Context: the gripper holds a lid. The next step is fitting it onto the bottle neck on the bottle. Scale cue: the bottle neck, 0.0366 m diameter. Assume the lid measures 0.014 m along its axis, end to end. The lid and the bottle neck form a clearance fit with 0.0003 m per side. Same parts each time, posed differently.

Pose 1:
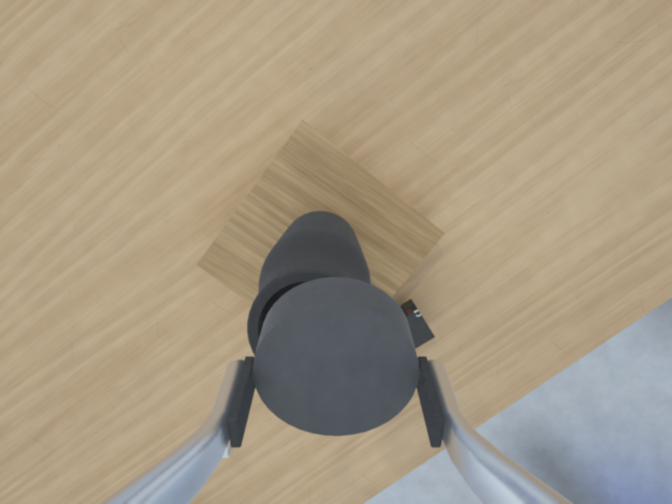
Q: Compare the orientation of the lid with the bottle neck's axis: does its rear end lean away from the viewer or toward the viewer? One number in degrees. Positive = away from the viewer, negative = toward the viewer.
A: 14.0
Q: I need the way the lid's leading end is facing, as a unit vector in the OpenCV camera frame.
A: [0.00, -0.42, 0.91]

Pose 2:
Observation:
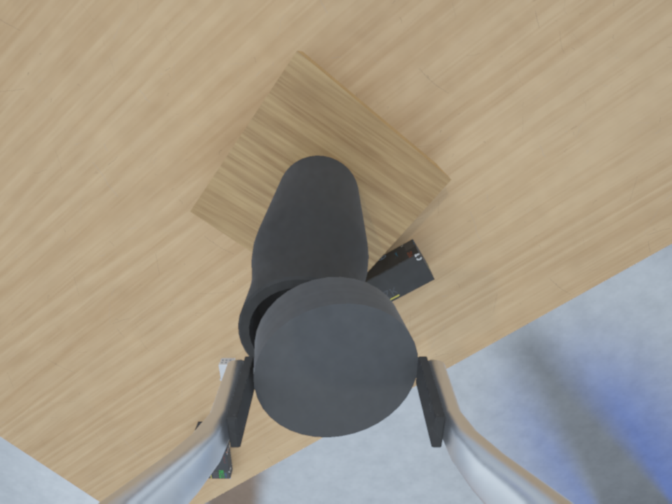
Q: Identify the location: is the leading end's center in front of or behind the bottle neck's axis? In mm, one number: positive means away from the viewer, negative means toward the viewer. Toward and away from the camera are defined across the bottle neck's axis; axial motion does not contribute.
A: -0.9
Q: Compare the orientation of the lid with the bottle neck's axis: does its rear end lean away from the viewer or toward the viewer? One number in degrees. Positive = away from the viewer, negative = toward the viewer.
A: -1.6
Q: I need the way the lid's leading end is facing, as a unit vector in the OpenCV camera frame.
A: [-0.15, -0.40, 0.90]

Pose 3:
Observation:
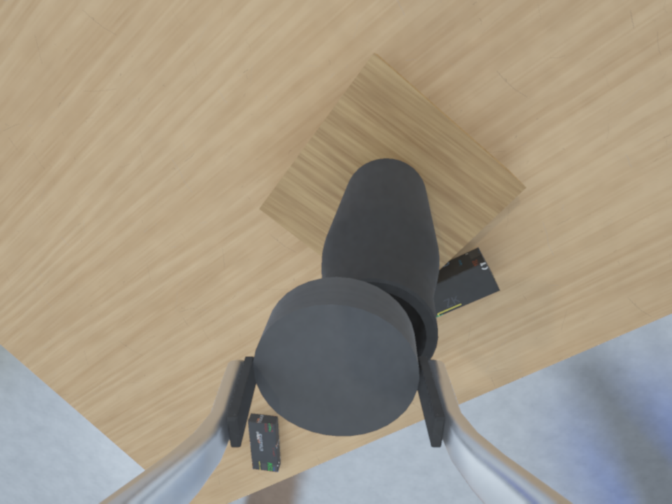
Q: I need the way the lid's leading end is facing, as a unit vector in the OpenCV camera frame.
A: [0.09, -0.41, 0.91]

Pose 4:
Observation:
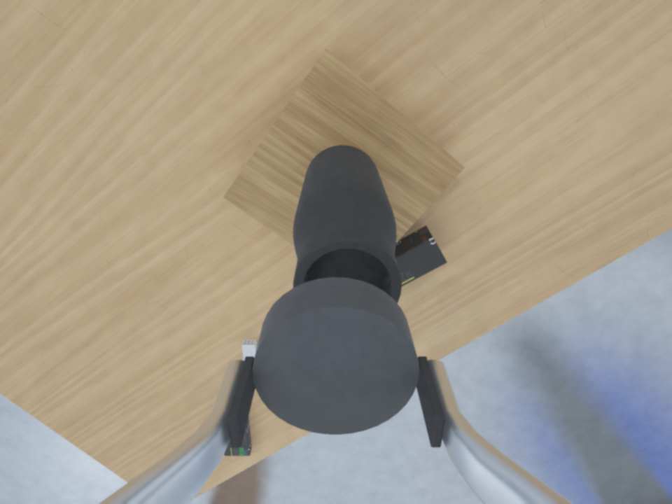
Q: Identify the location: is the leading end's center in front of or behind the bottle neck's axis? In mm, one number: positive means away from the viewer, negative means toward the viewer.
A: 0.6
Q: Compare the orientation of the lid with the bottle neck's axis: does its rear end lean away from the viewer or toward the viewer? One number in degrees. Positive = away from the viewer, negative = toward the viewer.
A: 1.6
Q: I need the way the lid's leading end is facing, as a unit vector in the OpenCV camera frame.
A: [-0.01, -0.44, 0.90]

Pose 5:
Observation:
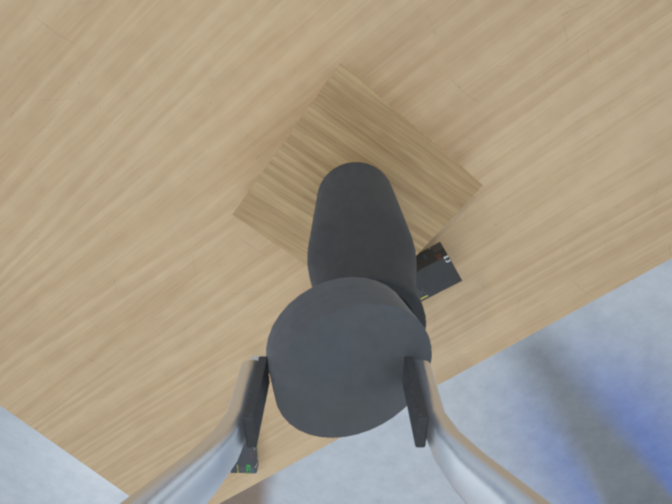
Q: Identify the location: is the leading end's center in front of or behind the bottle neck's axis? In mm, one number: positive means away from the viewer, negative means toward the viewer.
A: -6.3
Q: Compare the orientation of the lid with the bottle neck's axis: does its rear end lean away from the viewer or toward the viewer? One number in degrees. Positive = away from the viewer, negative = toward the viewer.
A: 2.0
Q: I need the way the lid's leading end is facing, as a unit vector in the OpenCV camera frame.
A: [-0.29, -0.41, 0.86]

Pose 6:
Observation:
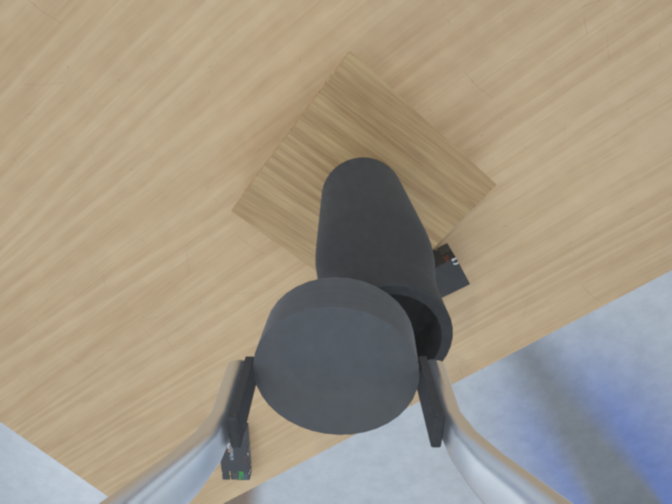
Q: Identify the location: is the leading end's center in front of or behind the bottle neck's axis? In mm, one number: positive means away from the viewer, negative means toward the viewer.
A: -2.6
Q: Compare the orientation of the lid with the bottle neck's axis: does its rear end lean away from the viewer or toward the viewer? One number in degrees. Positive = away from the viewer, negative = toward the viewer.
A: 1.0
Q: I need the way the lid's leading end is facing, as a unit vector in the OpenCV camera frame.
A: [0.07, -0.44, 0.89]

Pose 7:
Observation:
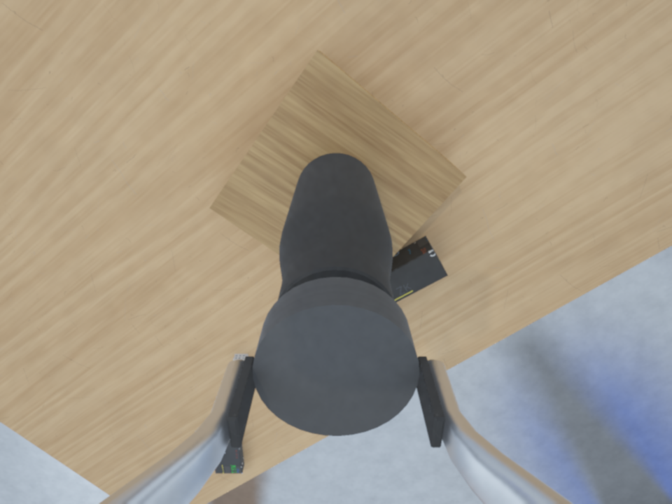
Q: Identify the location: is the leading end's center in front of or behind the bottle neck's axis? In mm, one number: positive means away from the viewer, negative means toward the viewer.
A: 0.0
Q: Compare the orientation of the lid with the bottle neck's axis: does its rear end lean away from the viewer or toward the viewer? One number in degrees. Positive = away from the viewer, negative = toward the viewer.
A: 0.0
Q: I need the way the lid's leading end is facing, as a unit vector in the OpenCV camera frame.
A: [0.00, -0.42, 0.91]

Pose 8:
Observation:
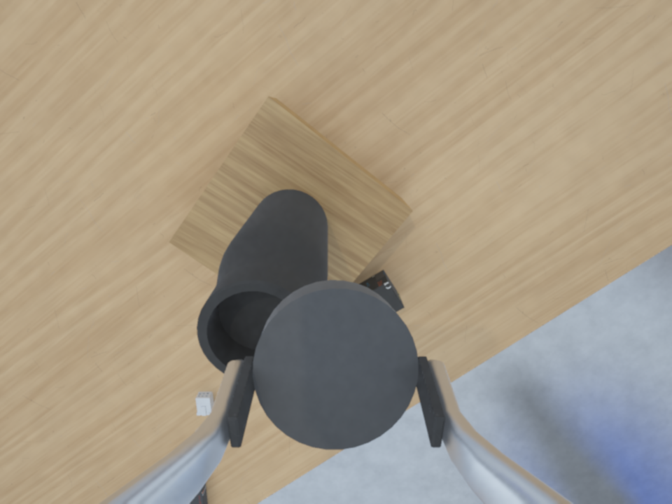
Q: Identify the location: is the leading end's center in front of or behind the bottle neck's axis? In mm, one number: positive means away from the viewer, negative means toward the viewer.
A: -6.6
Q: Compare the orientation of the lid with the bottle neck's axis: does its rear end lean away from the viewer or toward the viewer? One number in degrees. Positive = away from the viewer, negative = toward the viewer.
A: -13.5
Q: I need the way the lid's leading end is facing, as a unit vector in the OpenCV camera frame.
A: [-0.06, -0.09, 0.99]
